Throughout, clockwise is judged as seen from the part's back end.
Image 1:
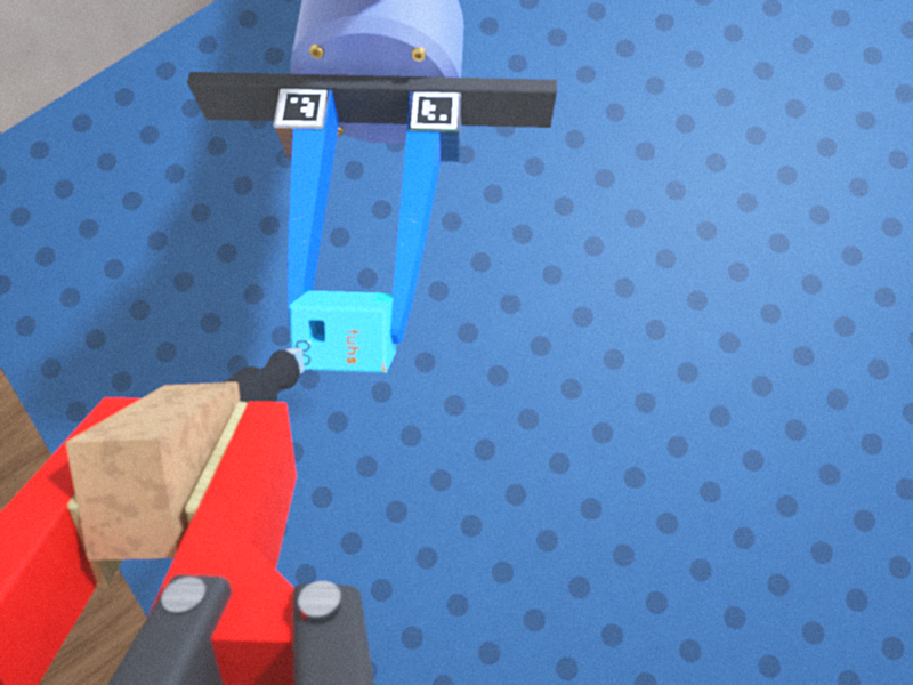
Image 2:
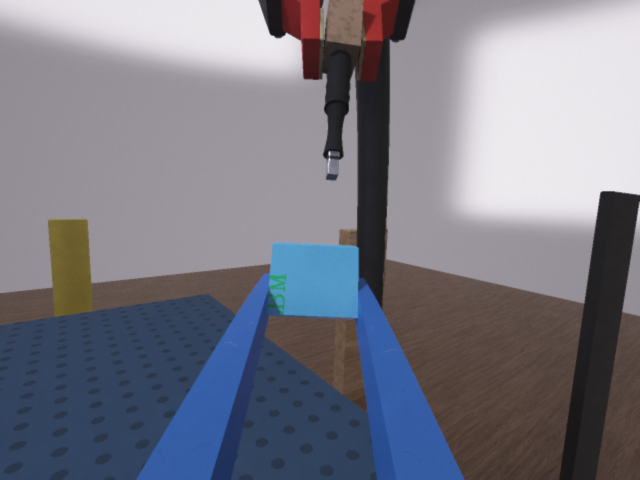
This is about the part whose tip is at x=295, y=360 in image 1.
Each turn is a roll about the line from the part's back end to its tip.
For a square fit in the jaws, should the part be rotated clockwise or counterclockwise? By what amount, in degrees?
5.1 deg clockwise
